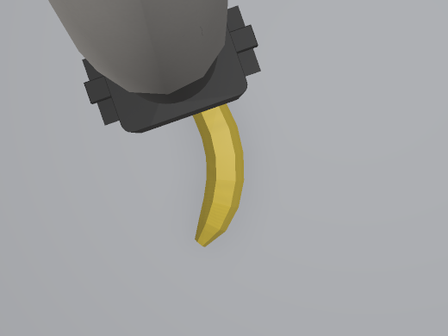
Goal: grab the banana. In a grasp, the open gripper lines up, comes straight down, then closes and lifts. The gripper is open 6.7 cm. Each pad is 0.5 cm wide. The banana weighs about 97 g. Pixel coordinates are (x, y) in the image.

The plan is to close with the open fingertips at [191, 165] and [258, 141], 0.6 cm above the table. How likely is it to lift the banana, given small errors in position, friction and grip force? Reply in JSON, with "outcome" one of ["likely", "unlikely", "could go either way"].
{"outcome": "likely"}
